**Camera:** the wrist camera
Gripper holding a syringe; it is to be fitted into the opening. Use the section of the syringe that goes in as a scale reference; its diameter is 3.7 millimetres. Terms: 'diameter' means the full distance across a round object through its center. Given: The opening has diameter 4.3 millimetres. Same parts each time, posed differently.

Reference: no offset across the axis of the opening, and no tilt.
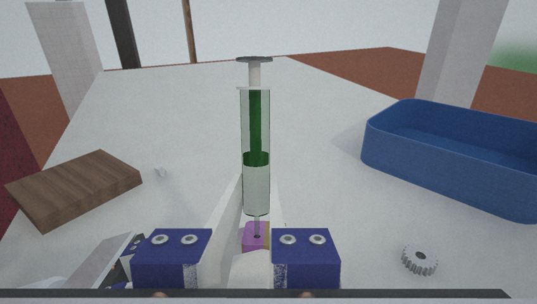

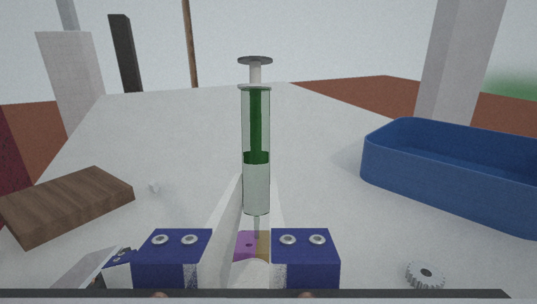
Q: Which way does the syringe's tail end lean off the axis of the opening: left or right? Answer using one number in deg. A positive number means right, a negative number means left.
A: 0.0
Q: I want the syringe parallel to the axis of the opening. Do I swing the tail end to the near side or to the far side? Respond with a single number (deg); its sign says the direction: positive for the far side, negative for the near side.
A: 0.0
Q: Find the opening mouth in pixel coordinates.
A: [249, 245]
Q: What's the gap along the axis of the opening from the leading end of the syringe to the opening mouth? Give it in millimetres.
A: 0.1 mm

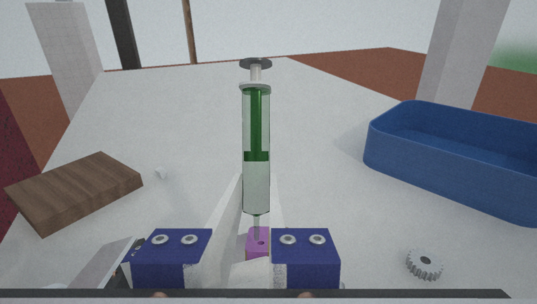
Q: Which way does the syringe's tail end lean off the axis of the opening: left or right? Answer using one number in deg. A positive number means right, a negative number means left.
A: 0.5
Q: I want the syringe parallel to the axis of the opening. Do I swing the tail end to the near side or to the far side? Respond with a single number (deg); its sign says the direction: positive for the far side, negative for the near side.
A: -12.8
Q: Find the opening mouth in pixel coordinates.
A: [260, 242]
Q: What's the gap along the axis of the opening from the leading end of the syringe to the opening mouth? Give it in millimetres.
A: 4.0 mm

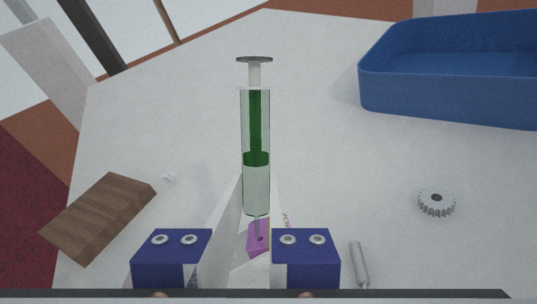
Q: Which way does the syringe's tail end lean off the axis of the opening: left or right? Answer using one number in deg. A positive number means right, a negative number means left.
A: 18.9
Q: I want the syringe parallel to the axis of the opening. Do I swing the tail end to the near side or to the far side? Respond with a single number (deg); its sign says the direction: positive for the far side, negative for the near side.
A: -4.5
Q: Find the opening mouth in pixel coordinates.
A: [260, 238]
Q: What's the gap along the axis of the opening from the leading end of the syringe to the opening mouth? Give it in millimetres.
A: 3.2 mm

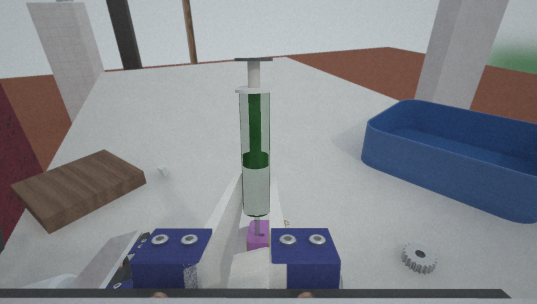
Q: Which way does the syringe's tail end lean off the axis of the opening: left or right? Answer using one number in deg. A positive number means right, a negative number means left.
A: -0.3
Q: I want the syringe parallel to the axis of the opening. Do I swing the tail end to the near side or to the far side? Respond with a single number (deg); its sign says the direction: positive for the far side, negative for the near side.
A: 4.5
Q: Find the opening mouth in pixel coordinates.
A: [261, 234]
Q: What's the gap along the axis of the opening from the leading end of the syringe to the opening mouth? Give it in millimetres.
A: 1.8 mm

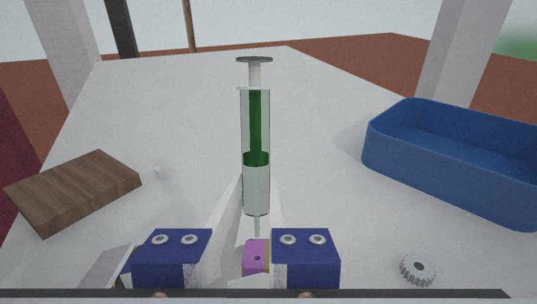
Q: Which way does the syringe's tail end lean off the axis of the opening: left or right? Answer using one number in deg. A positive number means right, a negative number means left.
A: -0.3
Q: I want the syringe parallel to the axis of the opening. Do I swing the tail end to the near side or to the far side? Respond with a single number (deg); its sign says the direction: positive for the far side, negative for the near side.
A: -2.9
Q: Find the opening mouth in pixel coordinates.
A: [257, 258]
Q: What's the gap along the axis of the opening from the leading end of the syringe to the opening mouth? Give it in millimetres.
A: 13.2 mm

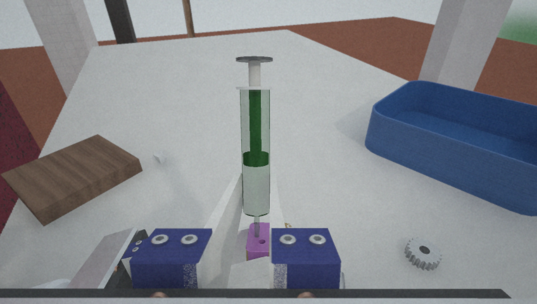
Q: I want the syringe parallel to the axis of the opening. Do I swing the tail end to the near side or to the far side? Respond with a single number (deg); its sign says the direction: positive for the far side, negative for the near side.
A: -5.4
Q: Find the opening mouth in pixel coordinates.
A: [261, 241]
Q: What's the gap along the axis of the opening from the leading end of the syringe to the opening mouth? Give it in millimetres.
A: 0.3 mm

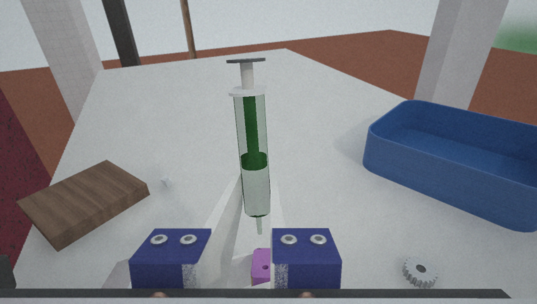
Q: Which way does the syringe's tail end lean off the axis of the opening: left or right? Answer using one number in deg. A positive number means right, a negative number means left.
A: -2.0
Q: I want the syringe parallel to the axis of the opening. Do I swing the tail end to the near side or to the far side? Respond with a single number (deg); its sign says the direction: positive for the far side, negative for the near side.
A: 4.2
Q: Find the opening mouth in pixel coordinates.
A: [265, 267]
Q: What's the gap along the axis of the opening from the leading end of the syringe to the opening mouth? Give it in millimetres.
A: 25.0 mm
